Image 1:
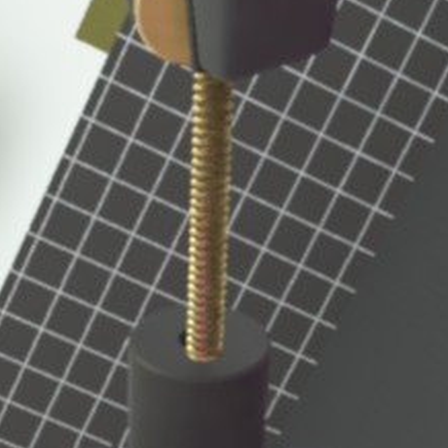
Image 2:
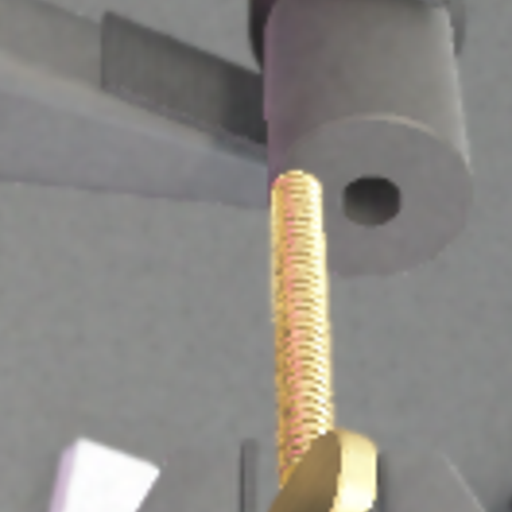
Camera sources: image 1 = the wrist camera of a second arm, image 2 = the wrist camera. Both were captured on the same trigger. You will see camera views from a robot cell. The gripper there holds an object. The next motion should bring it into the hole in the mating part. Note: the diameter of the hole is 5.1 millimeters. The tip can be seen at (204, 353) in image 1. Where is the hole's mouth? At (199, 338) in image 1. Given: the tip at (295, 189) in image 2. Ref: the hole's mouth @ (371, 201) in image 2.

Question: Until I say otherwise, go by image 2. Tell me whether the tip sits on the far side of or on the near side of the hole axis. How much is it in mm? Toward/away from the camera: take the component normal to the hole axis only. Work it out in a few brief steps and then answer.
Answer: Image 2: tip at (295, 189), hole at (371, 201)
Image 1: tip at (204, 353), hole at (199, 338)
Let g be the gap along the axis, d the offset away from image 2's camera, and s the offset to the right in image 2
s ≈ -6.0 mm
In image 2 it looks -1.4 mm out along the axis: 0.59 g + 0.8 d + 0.02 s = -1.4
In image 1 it looks -1.6 mm out along the axis: 0.84 g + 0.31 d + 0.44 s = -1.6
Solving: g = 2.5 mm, d = -3.5 mm
Answer: Near side, 3.5 mm
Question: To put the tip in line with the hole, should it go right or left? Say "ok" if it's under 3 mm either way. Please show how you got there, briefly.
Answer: Tip at (295, 189), hole at (371, 201)
Gap along the axis ≈ 2.5 mm
Pushed straight in, it lands at (295, 171)
Its miss has a component of 73.8 px left
Scale that way ≈ 12.33 px/mm
Offset = 73.8 / 12.33 = 6.0 mm
Answer: Right
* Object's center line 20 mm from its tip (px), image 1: (210, 190)
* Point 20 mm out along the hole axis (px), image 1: (204, 183)
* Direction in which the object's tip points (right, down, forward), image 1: [0.00, 0.83, 0.56]
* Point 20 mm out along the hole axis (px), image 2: (383, 359)
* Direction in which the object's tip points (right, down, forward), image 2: [-0.01, -0.63, 0.77]
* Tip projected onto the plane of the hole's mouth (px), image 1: (203, 372)
